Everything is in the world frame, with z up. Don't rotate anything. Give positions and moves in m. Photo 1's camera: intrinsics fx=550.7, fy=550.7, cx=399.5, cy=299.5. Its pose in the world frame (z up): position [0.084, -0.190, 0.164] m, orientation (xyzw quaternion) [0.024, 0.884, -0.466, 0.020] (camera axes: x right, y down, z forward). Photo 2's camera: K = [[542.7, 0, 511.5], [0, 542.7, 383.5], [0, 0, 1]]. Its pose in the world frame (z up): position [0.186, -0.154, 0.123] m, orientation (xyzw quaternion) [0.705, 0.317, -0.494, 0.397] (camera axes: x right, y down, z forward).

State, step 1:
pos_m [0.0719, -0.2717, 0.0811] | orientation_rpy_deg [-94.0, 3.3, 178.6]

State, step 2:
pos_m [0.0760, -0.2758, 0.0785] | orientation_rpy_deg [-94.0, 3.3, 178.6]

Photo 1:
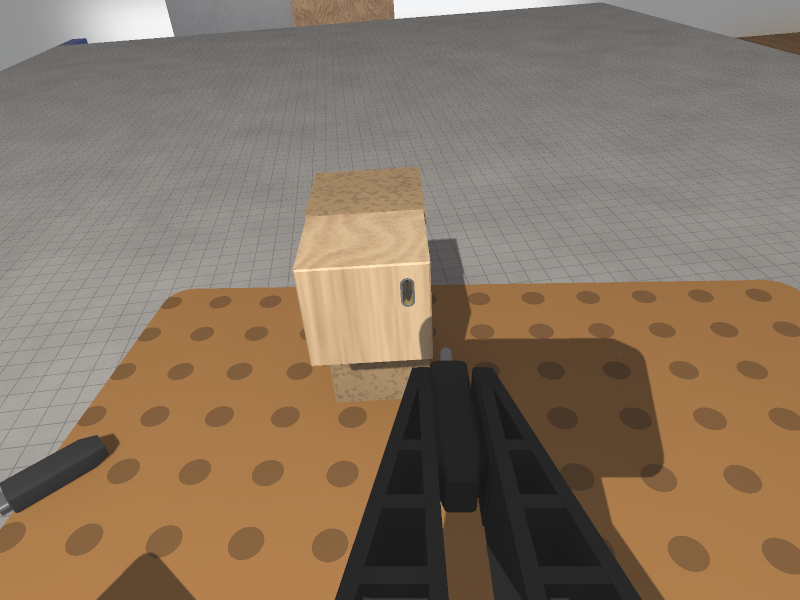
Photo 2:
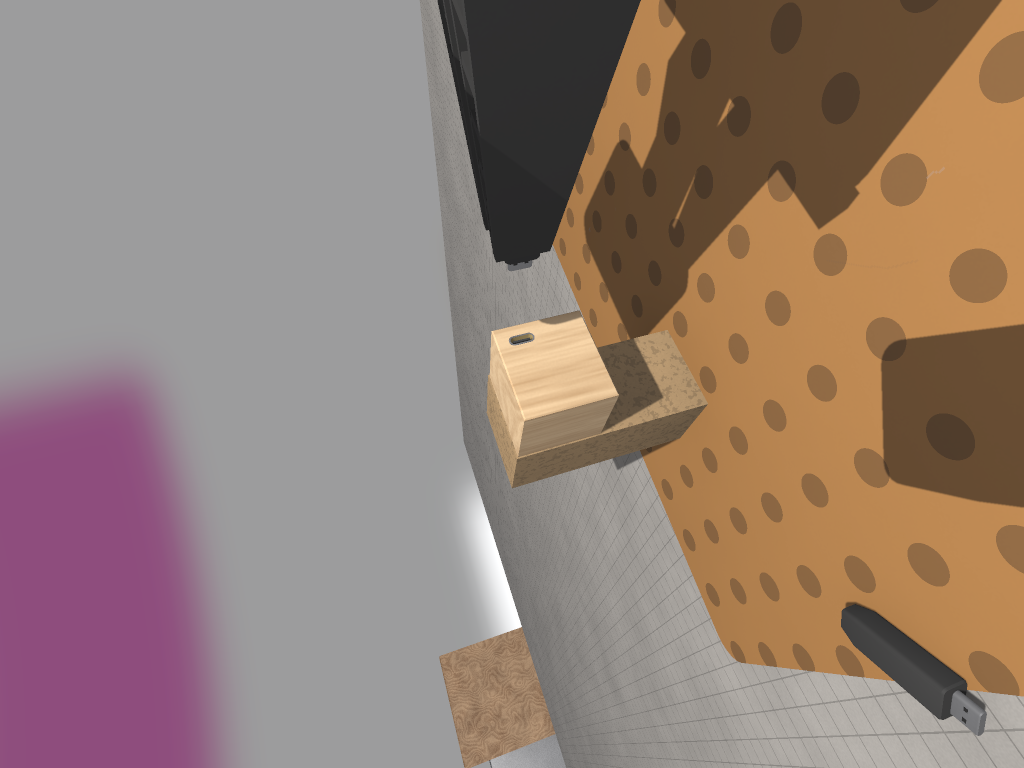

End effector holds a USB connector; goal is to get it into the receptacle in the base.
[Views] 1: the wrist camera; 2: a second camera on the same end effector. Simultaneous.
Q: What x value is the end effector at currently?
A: 0.0760
